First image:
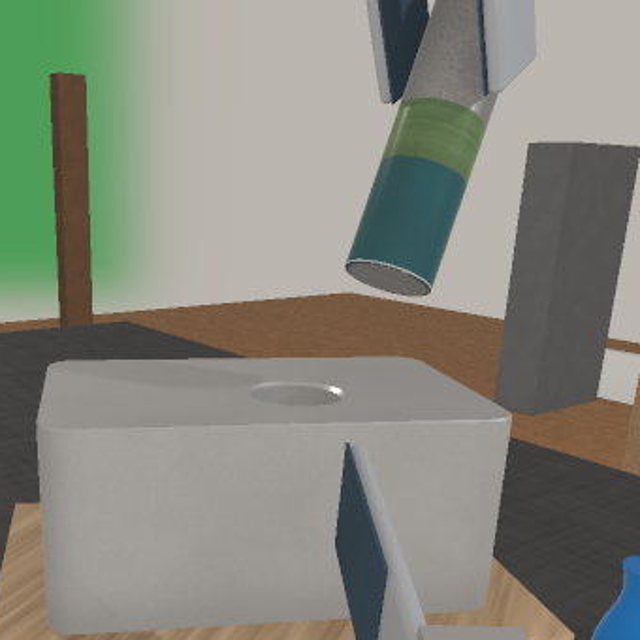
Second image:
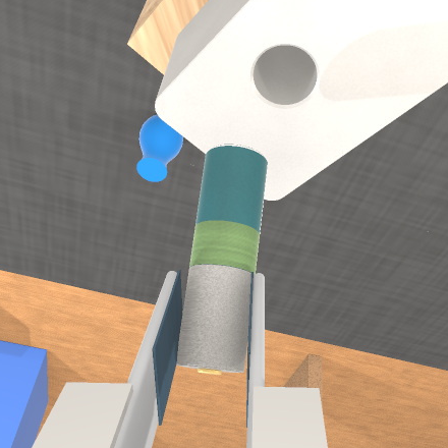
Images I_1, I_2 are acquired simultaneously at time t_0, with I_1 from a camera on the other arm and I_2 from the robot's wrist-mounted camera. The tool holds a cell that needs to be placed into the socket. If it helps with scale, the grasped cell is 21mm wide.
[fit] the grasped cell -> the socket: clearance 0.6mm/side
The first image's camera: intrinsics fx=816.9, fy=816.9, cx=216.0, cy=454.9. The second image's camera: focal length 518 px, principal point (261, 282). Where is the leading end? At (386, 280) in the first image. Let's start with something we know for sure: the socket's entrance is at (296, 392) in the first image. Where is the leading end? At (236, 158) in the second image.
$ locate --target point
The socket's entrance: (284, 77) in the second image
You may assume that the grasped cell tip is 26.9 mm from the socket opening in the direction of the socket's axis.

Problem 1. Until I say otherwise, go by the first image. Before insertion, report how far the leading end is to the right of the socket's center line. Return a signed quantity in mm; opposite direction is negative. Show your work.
Leading end at (386, 280), socket at (296, 392)
Gap along the axis ≈ 26.9 mm
Pushed straight in, it lands at (377, 391)
Its miss has a component of 80.9 px to the right
Scale that way ≈ 4.13 px/mm
Offset = 80.9 / 4.13 = 19.6 mm
Final answer: 19.6
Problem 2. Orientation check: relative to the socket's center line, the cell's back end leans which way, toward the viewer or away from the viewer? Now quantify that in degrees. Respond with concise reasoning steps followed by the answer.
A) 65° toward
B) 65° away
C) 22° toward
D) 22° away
If it were straight, the cell would be seen about 83° from end-on
It's seen about 105° from end-on
Its back end leans 105 - 83 = 22° away from the viewer, so its leading end points toward the viewer
Final answer: D
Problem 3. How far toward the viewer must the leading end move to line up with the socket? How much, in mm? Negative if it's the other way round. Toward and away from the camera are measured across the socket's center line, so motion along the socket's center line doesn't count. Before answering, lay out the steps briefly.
The first image: leading end at (386, 280), socket at (296, 392)
The second image: leading end at (236, 158), socket at (284, 77)
Let g be the gap along the axis, d the offset away from the first image's camera, and s the offset to the right in the first image
s ≈ 19.6 mm
In the first image it looks 27.2 mm out along the axis: 0.97 g + 0.25 d - 0.01 s = 27.2
In the second image it looks 25.8 mm out along the axis: 0.5 g + 0.76 d + 0.42 s = 25.8
Solving: g = 26.8 mm, d = 5.5 mm
Final answer: 5.5
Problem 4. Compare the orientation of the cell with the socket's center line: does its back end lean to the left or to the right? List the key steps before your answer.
Leading end at (386, 280)
50 mm back along its center line: (455, 80)
If it were straight, that would be at (407, 45)
The difference has a component of 57.2 px to the right
At about 4.54 px/mm, that's 57.2 / 4.54 = 12.6 mm
Its back end leans asin(12.6 / 50) = 15° that way, so its leading end points to the left
Final answer: Right
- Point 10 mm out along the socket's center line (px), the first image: (298, 352)
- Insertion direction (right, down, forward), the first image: [-0.02, 0.95, 0.33]
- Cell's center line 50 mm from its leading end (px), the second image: (218, 305)
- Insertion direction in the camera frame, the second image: [0.06, -0.78, 0.62]
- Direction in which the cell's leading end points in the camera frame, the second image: [0.11, -0.97, 0.22]
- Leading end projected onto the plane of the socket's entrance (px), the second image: (243, 112)
